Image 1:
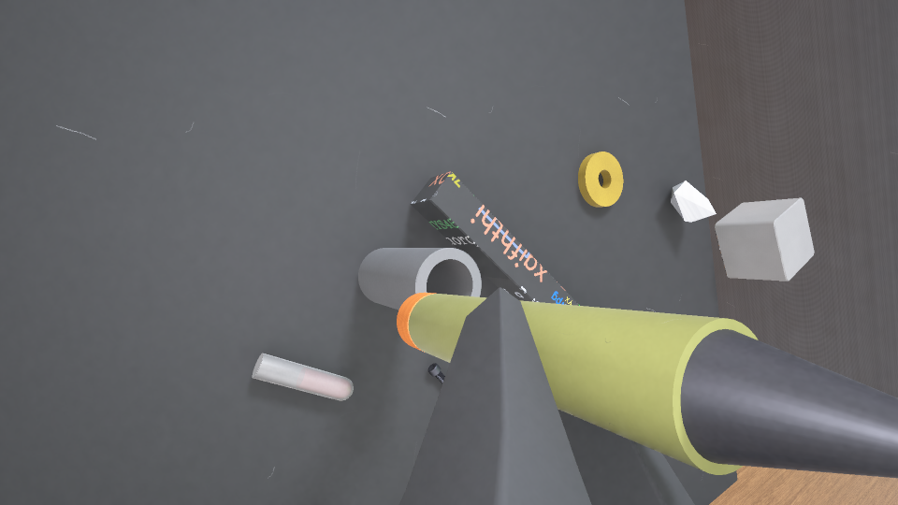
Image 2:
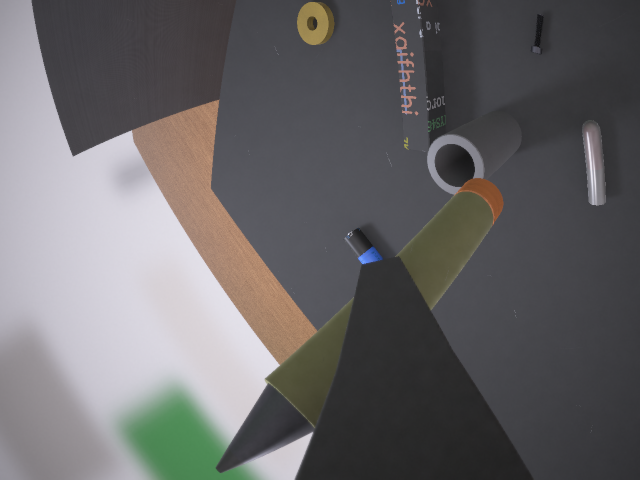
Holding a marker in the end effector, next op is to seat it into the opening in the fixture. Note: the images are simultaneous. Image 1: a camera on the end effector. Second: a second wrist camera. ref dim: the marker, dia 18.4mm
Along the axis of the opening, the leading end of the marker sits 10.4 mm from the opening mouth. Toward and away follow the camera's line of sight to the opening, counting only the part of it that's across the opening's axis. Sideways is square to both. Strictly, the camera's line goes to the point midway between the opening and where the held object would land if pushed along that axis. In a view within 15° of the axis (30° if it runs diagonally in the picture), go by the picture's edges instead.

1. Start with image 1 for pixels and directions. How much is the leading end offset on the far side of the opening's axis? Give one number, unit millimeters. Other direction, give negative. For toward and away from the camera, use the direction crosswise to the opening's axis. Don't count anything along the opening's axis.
-13.5
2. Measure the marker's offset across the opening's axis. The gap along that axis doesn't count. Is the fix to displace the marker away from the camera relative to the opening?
Yes
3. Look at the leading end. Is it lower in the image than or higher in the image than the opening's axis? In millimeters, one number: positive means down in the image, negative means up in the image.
13.8
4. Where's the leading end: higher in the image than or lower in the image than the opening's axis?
lower
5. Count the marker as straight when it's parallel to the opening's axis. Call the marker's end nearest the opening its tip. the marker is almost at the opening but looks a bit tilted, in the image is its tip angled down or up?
its tip is angled down.
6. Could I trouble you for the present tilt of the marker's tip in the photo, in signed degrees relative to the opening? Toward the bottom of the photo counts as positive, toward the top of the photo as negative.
+2°
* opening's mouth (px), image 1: (450, 285)
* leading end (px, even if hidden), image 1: (422, 320)
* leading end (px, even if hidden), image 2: (482, 198)
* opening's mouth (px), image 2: (454, 165)
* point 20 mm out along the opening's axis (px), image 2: (432, 180)
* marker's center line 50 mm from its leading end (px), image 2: (418, 276)
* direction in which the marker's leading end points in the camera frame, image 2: [0.69, -0.54, 0.48]
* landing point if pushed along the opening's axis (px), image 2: (491, 189)
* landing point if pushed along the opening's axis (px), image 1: (409, 315)
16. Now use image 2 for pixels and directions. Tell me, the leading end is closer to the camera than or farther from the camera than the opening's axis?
closer
